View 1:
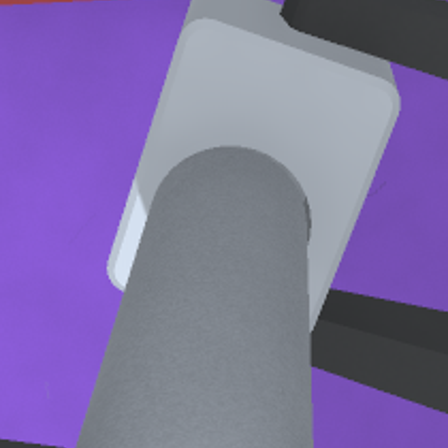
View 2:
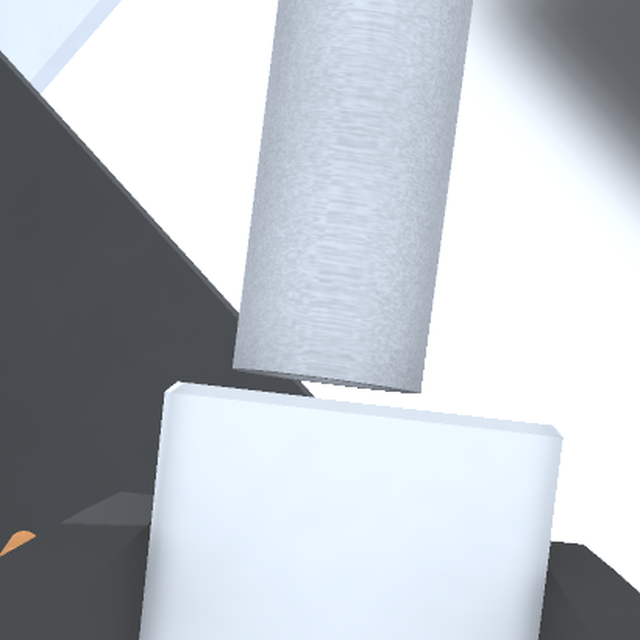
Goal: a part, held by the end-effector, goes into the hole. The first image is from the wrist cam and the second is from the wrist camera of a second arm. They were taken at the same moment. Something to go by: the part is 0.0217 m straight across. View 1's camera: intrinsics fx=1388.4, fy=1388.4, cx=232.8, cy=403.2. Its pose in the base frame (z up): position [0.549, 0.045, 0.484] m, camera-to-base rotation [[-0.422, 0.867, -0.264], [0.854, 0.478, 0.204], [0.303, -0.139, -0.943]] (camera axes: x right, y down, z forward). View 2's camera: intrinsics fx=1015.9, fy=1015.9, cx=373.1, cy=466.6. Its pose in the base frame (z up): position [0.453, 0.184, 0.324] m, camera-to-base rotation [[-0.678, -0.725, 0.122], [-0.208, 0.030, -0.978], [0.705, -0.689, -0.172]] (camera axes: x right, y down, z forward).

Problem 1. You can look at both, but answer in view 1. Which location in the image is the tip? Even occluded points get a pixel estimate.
(227, 224)
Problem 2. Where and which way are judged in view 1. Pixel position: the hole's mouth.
(231, 224)
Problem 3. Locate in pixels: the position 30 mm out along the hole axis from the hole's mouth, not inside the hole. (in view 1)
(222, 306)
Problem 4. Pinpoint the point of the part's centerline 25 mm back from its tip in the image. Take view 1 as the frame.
(219, 288)
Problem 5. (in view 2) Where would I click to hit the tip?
(327, 381)
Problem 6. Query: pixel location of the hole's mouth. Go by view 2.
(320, 399)
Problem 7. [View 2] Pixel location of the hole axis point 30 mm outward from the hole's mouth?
(350, 132)
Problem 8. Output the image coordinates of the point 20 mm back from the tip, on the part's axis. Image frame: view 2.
(349, 205)
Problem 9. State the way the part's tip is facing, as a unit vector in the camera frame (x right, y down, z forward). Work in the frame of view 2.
[-0.13, 0.99, 0.04]
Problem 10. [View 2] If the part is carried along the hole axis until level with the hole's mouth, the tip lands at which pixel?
(325, 399)
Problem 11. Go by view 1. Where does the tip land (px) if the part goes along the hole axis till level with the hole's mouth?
(228, 219)
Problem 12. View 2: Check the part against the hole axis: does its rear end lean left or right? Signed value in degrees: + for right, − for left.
1
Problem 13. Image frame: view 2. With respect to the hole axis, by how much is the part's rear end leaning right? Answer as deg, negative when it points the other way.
1
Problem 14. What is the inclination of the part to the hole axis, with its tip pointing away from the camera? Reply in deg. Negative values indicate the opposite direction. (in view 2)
-1
